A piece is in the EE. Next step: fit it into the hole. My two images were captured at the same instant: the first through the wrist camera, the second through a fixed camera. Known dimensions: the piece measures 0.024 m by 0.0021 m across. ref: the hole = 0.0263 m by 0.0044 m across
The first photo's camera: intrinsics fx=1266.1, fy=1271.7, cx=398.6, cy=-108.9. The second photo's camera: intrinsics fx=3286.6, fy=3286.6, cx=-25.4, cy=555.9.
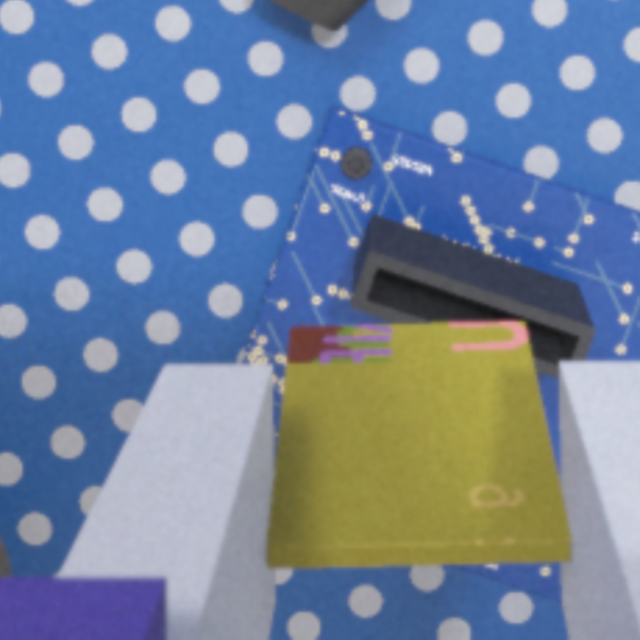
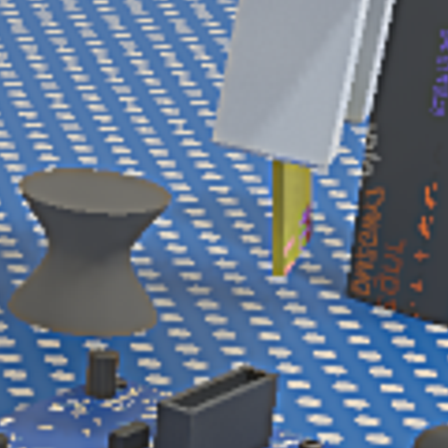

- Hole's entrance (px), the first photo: x=473, y=318
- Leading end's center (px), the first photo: x=407, y=332
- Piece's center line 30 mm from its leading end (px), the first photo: x=418, y=537
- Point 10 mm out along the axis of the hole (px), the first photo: x=478, y=354
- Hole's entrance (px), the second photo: x=219, y=388
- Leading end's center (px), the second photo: x=292, y=256
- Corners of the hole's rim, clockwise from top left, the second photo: x=168, y=402, x=247, y=368, x=268, y=374, x=189, y=409
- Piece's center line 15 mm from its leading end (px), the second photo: x=291, y=174
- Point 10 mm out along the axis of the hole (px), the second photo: x=225, y=335
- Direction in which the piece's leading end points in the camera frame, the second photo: [0.04, 0.93, 0.38]
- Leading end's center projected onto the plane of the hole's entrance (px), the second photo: x=276, y=382
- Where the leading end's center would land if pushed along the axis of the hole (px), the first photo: x=405, y=248
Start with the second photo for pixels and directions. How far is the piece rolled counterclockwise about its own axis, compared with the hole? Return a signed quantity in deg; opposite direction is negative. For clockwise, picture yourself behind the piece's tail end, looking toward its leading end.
20
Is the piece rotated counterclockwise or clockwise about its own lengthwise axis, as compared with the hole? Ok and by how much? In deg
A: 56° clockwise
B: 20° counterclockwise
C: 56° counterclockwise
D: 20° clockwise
B
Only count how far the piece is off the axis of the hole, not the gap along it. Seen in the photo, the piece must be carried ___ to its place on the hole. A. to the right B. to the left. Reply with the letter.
B
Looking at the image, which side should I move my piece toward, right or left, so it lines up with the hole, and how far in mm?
Left, 10.0 mm
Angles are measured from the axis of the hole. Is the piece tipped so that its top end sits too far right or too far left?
left
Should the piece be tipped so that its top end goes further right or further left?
right
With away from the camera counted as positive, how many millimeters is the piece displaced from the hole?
6.5 mm
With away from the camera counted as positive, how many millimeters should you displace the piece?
-6.5 mm
